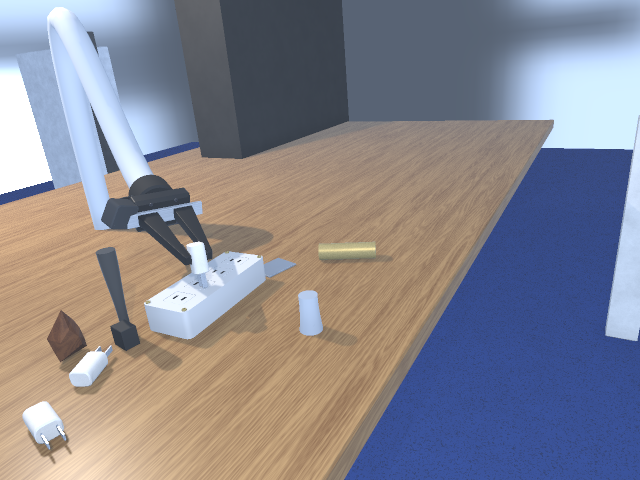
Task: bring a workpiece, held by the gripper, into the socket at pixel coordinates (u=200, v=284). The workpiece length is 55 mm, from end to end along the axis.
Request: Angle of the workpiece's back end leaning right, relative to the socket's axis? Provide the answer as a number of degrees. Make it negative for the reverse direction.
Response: -1
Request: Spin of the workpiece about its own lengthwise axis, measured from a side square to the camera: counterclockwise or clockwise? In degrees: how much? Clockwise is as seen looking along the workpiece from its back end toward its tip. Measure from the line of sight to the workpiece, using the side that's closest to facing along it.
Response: Hard to tell from this view: somewhere between 17° clockwise and 23° counterclockwise. A closer look or another angle would help.
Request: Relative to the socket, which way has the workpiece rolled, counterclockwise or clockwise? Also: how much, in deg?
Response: Unclear from this view: somewhere between 49° clockwise and 9° clockwise. A closer look or another angle would help.
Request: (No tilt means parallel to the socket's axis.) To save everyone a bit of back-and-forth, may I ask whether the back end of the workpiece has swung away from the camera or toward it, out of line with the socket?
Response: Away
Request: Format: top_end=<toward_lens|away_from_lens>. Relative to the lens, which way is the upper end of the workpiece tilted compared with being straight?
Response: top_end=away_from_lens
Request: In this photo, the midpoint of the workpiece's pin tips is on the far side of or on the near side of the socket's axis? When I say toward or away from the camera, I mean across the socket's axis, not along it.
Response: Near side
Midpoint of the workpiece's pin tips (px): (203, 286)
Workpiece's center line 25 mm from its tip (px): (199, 267)
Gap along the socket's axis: 1.5 mm
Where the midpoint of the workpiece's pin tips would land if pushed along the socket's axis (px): (203, 287)
